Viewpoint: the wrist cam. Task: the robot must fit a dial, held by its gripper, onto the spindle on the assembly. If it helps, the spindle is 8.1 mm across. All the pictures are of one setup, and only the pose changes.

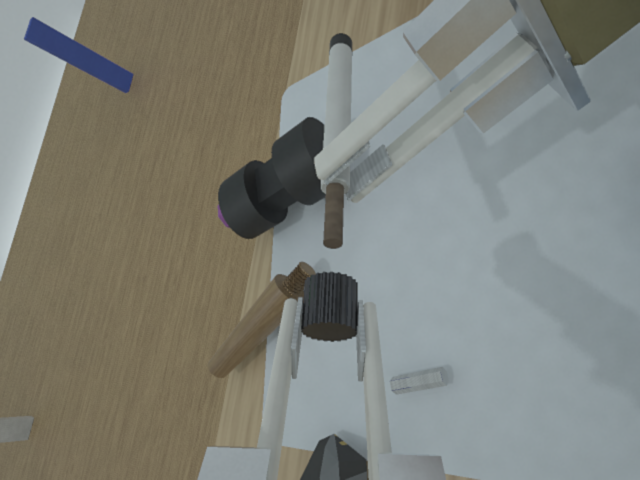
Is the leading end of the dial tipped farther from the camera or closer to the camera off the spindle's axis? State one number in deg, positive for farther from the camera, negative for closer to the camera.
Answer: 0
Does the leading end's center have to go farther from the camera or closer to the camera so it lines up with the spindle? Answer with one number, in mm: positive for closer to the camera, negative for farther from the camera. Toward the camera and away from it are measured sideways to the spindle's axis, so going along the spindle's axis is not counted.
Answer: 0.0
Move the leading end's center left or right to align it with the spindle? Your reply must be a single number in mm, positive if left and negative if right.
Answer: 0.0
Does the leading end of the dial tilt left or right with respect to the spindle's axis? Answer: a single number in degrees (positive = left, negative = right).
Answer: 0
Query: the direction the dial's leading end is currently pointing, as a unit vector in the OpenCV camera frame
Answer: [0.03, -0.86, 0.52]

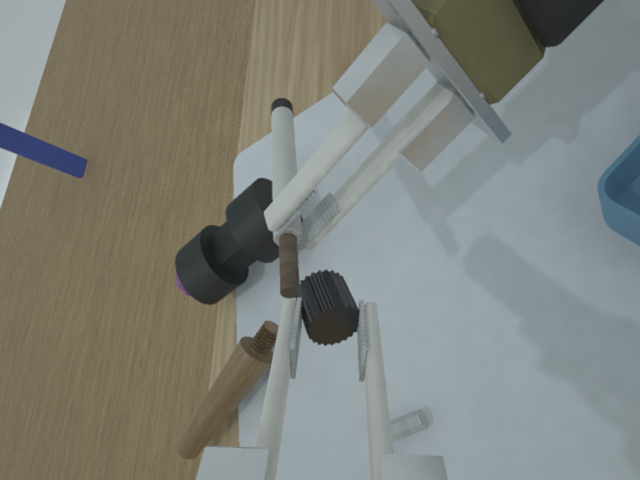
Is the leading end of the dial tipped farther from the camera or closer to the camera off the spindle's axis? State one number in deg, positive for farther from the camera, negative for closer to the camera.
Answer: 12
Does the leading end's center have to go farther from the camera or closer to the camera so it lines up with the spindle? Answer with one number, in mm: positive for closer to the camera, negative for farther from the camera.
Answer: -5.0
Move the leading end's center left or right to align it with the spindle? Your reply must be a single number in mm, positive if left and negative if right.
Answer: 12.0
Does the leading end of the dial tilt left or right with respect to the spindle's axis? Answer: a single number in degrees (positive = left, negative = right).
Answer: 11
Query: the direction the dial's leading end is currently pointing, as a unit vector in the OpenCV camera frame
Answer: [-0.29, -0.59, 0.75]

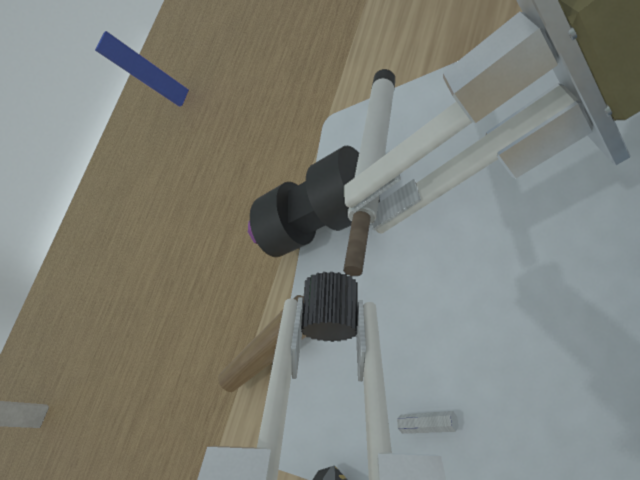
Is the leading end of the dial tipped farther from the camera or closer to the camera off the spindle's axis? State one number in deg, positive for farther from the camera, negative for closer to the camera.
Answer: -3
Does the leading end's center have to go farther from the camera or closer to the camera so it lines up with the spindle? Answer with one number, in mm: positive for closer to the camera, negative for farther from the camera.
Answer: -5.2
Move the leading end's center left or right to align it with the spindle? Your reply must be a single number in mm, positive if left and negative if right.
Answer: -7.5
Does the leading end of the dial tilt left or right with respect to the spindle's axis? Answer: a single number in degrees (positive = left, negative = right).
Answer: 8
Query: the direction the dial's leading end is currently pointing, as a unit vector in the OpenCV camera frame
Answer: [0.03, -0.86, 0.52]

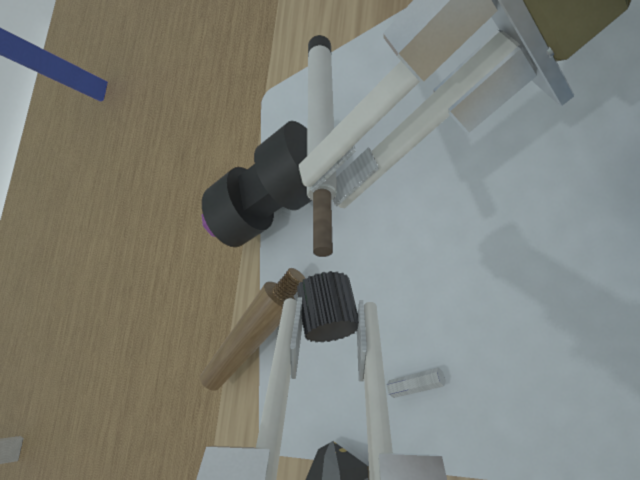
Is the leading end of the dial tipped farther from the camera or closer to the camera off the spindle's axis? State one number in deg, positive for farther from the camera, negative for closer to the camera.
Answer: 0
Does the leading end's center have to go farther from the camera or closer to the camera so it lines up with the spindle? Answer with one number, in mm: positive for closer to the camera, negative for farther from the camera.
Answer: 1.4
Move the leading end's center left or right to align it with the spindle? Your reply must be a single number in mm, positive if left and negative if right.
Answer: -0.1
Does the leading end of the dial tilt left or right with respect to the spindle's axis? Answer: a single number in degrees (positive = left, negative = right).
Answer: 10
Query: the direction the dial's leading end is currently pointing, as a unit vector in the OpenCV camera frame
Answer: [-0.19, -0.84, 0.50]

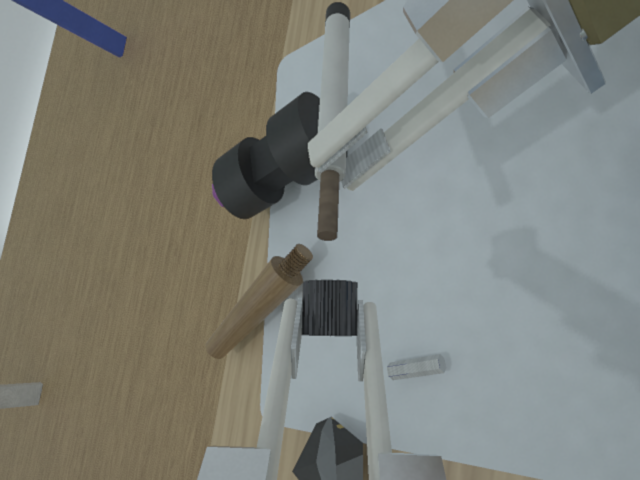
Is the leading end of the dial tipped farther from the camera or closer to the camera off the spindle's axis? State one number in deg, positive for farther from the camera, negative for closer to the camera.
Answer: -16
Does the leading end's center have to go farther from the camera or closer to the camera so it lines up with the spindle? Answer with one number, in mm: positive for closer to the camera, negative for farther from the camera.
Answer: 2.6
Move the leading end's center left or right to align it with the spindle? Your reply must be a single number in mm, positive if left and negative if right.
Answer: 2.0
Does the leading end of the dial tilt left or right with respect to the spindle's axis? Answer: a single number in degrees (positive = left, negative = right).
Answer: 2
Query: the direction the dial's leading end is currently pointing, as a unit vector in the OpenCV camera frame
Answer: [0.01, -0.98, 0.18]

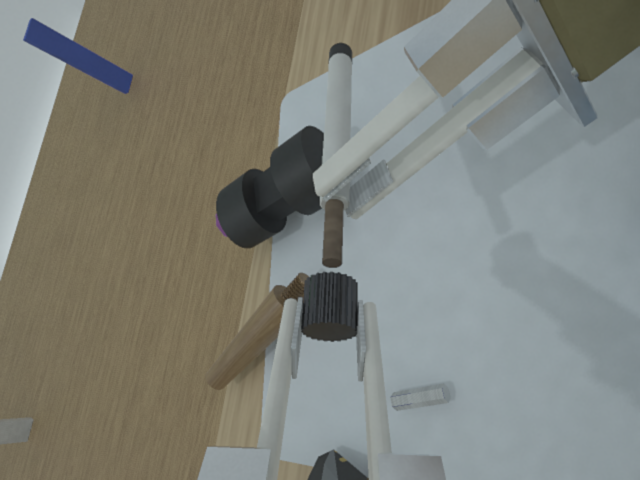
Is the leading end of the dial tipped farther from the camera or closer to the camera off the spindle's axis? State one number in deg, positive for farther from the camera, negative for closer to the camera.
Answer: 0
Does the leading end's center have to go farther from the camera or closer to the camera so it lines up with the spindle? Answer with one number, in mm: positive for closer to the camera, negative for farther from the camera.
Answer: 0.0
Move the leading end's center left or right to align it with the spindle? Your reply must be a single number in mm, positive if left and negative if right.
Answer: 0.0
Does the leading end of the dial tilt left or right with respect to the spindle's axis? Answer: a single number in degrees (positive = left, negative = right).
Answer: 0
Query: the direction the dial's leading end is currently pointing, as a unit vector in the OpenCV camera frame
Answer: [0.03, -0.86, 0.52]

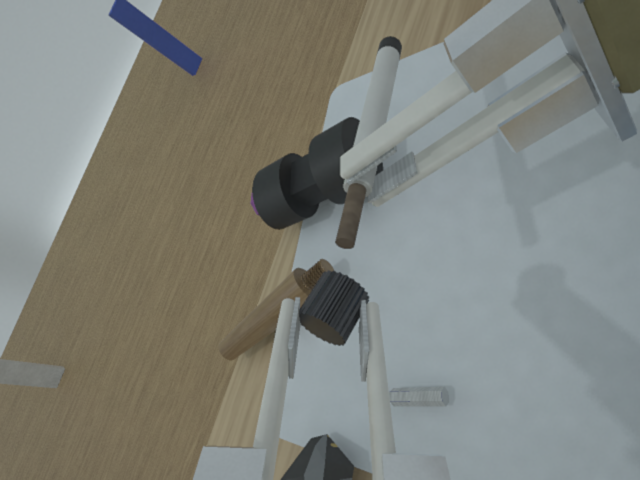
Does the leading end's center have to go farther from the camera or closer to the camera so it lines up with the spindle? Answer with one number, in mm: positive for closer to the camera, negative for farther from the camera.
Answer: 0.7
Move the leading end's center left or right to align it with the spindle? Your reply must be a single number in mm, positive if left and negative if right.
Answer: 4.0
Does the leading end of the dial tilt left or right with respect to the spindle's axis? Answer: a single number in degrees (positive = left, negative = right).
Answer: -17
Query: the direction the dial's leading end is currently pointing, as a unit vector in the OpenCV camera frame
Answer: [0.48, -0.74, 0.46]

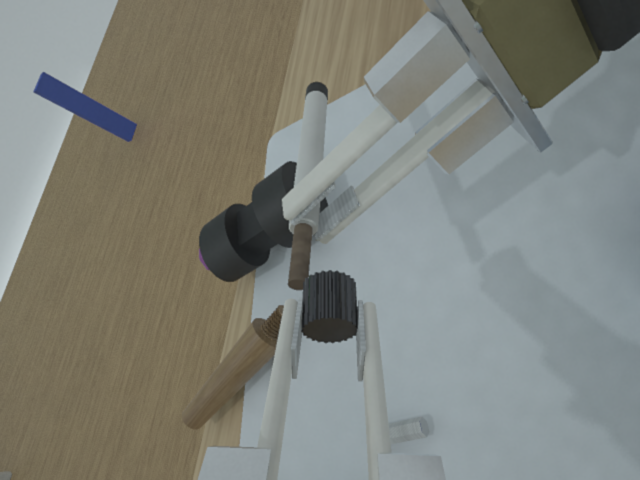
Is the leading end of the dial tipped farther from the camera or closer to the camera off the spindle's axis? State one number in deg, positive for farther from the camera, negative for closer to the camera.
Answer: 0
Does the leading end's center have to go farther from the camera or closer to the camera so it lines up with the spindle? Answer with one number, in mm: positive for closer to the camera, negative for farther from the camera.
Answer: -3.8
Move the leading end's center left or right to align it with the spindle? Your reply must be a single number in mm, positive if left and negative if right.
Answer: 12.4
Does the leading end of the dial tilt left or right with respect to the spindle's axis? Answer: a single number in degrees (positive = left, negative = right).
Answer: 2
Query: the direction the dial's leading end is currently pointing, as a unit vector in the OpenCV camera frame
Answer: [-0.01, -0.79, 0.61]
